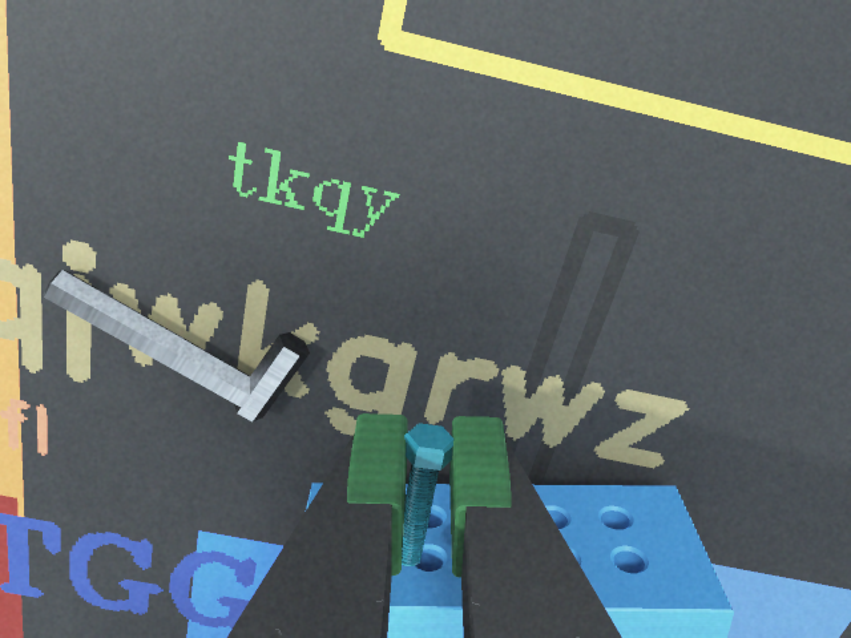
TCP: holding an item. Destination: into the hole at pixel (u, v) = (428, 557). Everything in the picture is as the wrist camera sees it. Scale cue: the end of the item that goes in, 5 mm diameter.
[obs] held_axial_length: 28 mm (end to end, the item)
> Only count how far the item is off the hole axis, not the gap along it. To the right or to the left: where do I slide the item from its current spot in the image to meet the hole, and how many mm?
To the right, 4 mm
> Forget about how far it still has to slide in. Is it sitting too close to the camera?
Yes
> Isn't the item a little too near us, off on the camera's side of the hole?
Yes
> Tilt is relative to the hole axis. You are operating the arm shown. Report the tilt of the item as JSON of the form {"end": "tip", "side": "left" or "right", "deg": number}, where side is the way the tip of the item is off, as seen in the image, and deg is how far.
{"end": "tip", "side": "left", "deg": 9}
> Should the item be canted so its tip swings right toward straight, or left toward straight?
Right
